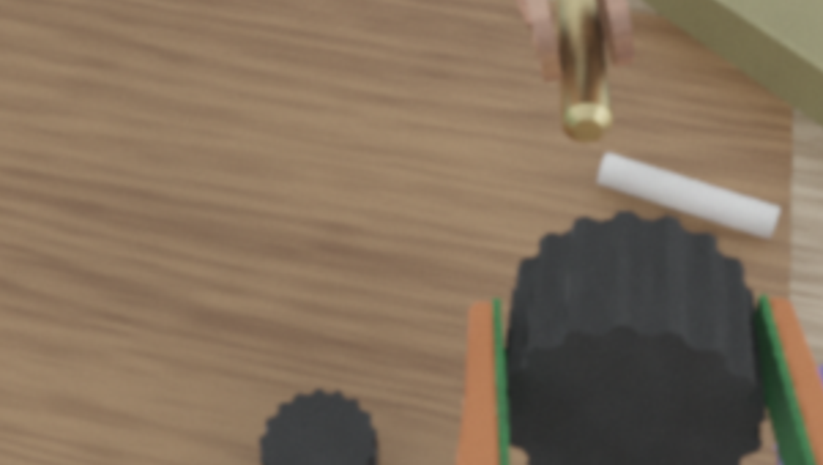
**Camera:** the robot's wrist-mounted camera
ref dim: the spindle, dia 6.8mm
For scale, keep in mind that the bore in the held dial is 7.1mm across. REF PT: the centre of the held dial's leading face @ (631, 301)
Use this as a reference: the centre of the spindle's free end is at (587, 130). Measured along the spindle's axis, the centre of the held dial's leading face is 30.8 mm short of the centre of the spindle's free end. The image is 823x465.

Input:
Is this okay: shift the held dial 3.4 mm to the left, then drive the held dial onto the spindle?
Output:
Not yet. Swing the held dial's back end 5 degrees to the right and 3 degrees further from the camera, pivoting on its leading end. Then make that move, and slide it straight on.
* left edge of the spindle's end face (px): (572, 131)
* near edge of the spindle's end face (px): (586, 118)
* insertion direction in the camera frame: [0.04, -0.59, 0.80]
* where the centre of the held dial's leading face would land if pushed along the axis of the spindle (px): (613, 125)
